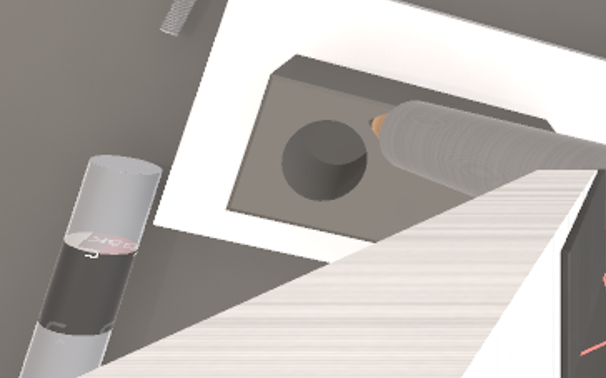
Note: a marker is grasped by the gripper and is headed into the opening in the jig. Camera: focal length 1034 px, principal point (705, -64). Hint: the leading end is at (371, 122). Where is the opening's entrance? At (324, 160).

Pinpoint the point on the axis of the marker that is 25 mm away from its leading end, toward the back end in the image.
(415, 135)

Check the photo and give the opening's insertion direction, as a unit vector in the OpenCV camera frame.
[-0.26, 0.02, 0.96]

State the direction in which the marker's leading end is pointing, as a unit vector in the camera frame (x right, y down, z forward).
[-0.59, 0.04, 0.80]

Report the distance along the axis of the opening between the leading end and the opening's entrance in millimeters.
Unclear when looking along the axis: roughly 0 to 19 mm. A side view would help.

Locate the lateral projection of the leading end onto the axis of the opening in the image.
(319, 171)

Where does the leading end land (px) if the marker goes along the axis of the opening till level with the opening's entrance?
(374, 113)

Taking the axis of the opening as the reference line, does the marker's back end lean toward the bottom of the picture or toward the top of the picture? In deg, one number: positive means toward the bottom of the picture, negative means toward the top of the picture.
-1

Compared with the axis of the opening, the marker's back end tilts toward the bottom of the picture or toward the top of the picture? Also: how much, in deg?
1° up

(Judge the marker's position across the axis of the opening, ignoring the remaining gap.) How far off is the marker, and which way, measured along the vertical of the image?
10 mm toward the top

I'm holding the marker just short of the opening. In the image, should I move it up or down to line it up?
down

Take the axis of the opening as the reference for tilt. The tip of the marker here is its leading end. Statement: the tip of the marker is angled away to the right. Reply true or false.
false

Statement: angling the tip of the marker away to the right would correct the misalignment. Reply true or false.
true
